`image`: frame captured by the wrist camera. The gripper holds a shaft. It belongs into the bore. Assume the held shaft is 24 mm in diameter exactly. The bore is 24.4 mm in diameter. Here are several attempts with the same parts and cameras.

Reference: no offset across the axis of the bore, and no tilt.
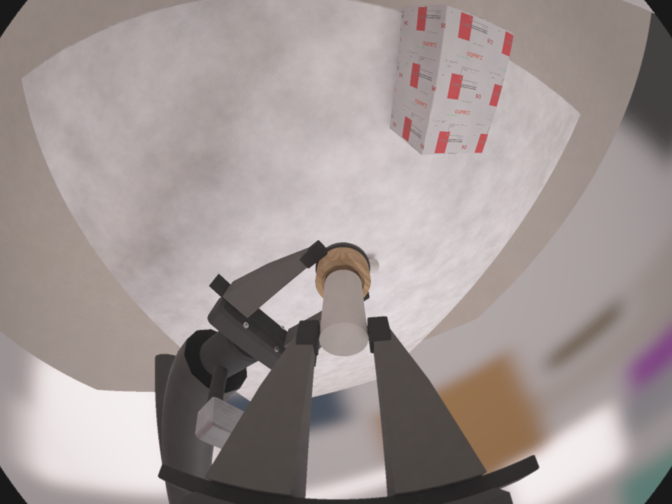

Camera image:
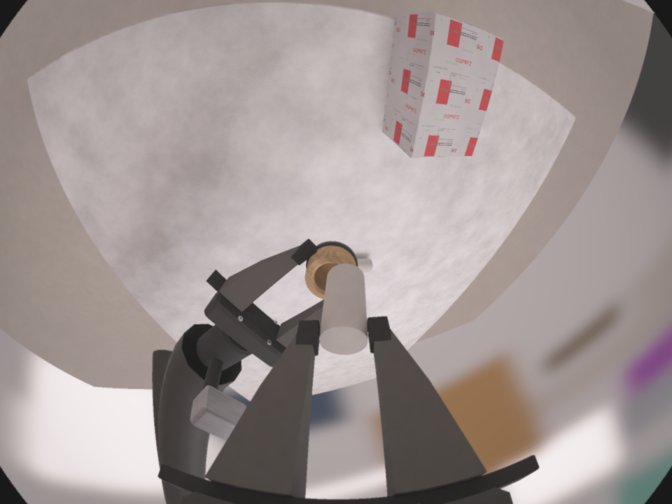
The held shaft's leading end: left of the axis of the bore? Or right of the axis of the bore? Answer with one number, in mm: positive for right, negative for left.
9.7

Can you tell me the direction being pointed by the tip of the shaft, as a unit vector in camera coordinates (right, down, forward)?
[0.05, -0.54, 0.84]

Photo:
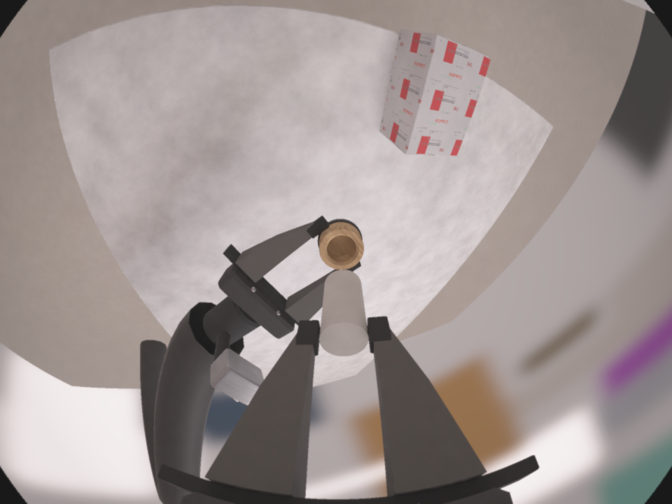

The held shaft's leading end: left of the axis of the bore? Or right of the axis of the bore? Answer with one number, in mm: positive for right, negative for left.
-3.5

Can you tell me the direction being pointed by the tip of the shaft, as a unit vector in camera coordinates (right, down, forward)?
[0.02, -0.43, 0.90]

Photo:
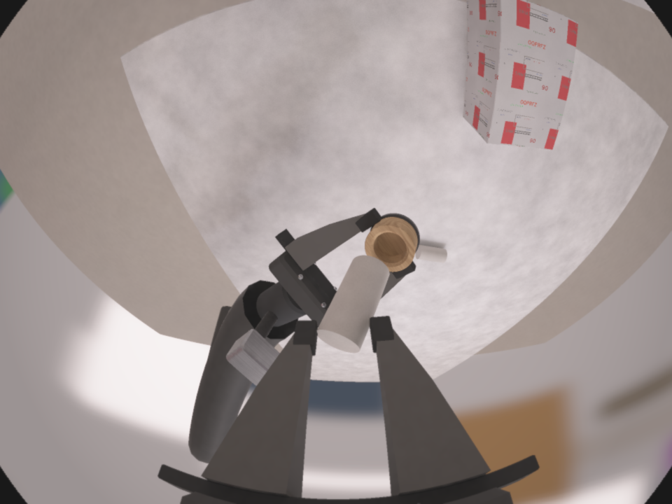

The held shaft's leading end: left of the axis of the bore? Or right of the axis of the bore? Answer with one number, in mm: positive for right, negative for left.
-5.1

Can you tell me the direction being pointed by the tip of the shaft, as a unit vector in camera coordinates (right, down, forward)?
[0.40, -0.70, 0.59]

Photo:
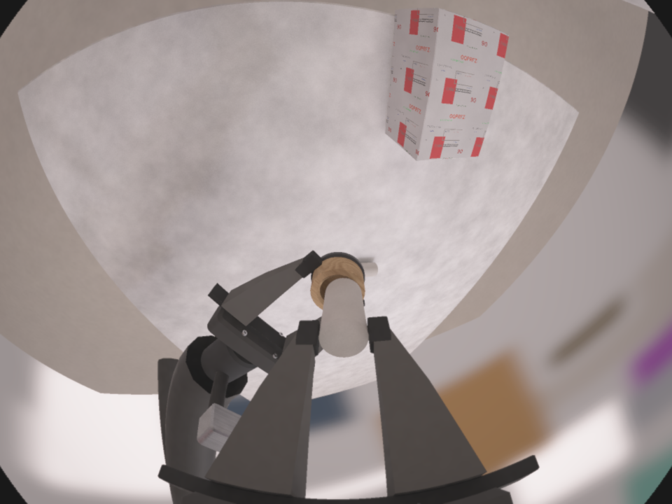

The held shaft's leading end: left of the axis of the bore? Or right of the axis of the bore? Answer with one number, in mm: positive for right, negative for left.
3.8

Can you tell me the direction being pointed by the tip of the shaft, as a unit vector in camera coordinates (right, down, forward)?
[0.02, -0.27, 0.96]

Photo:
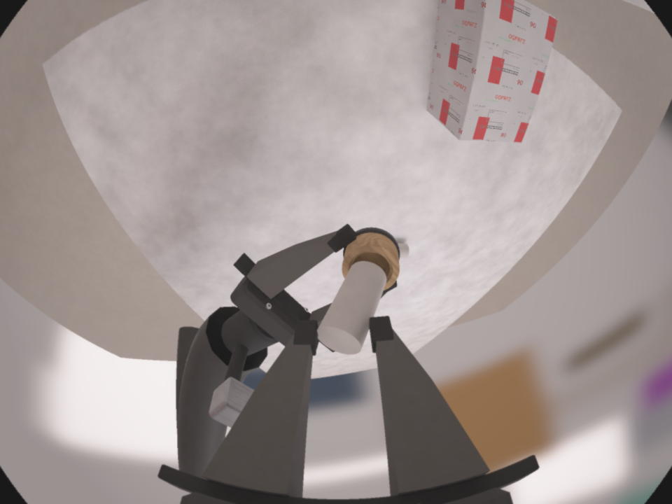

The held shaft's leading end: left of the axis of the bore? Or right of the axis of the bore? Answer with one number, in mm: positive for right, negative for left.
-1.5

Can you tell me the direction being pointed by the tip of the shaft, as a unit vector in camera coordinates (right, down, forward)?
[0.38, -0.59, 0.71]

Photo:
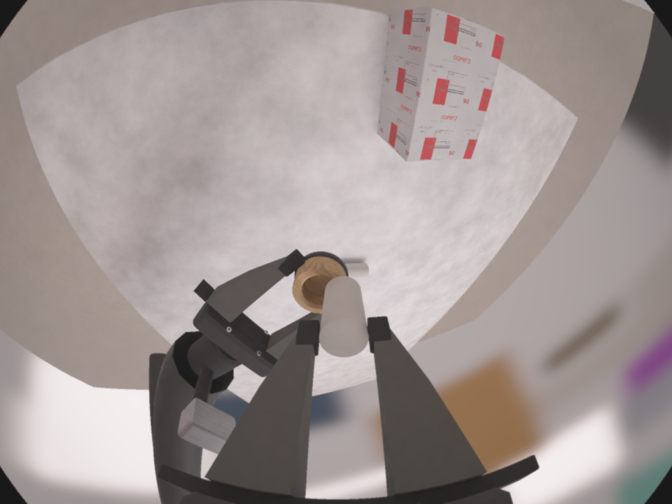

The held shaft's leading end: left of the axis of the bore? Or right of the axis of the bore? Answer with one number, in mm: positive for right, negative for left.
15.6

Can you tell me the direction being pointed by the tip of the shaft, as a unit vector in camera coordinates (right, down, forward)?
[0.02, -0.31, 0.95]

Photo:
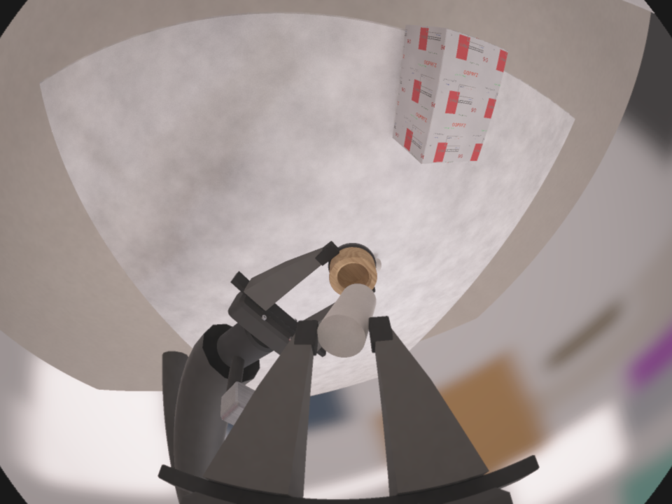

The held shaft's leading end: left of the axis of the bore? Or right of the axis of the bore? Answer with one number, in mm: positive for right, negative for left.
2.0

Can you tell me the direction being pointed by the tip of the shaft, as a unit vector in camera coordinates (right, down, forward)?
[0.25, -0.17, 0.95]
